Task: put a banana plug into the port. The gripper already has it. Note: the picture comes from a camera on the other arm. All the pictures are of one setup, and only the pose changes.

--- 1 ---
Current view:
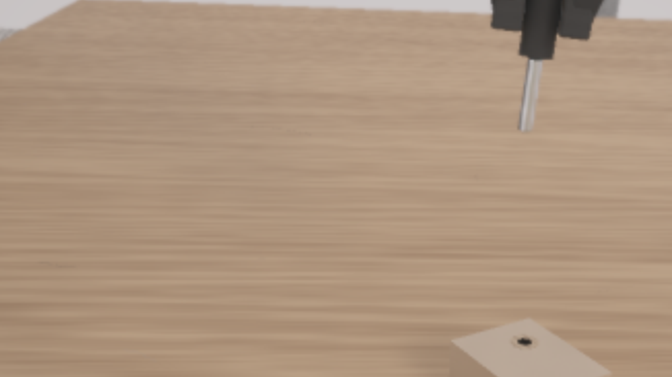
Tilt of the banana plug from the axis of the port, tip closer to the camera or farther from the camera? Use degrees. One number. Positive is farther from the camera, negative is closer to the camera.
-7.1

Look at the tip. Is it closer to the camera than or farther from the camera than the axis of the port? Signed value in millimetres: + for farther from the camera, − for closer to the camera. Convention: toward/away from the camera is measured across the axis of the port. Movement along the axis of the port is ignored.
+1.0

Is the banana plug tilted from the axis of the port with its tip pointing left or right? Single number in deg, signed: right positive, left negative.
-2.8

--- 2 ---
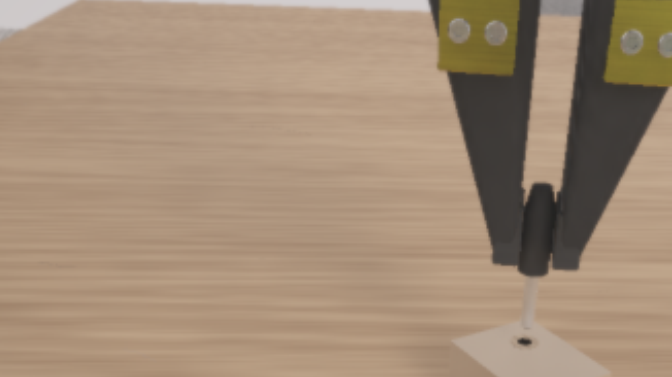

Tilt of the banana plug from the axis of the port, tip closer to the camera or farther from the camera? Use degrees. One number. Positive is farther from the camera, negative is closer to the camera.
0.0

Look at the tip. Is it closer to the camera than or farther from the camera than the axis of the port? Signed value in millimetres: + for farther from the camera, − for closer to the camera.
-1.6

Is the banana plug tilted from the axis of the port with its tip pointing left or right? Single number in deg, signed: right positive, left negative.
0.0
